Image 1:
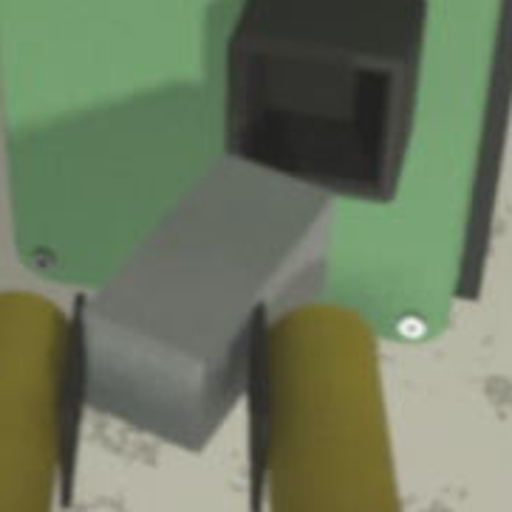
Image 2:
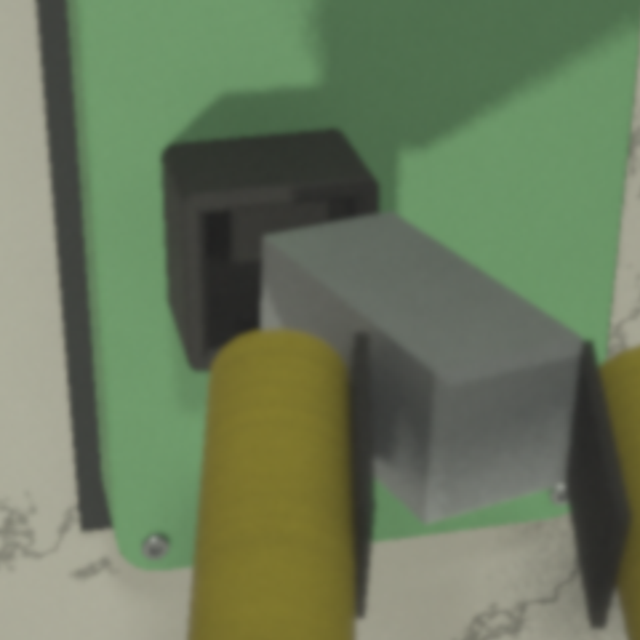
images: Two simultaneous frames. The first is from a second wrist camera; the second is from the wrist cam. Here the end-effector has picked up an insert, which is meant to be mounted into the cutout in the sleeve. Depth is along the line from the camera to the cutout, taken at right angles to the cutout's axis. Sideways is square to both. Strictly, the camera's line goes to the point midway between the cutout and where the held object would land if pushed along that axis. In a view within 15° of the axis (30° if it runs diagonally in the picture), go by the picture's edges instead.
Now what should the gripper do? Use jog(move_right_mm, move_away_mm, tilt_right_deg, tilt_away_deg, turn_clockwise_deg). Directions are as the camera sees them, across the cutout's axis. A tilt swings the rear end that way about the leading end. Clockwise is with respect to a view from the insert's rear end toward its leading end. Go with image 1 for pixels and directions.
jog(0.2, -5.7, 14, -4, -2)
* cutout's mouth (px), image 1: (312,123)
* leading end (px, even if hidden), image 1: (278,215)
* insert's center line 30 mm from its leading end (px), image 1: (164,355)
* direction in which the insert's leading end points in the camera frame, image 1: [0.51, -0.60, 0.62]
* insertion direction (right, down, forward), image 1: [0.27, -0.65, 0.71]
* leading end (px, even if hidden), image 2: (322,286)
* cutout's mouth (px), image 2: (283,278)
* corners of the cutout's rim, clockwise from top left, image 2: (205,216), (358,200), (355,336), (210,352)
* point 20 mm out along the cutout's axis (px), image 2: (322,357)
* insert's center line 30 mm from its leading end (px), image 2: (471,405)
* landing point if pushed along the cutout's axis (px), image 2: (294,236)
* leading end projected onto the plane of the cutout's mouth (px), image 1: (299,154)
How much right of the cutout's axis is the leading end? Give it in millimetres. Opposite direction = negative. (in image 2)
3.6
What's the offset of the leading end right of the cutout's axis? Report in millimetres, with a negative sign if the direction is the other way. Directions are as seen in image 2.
3.6
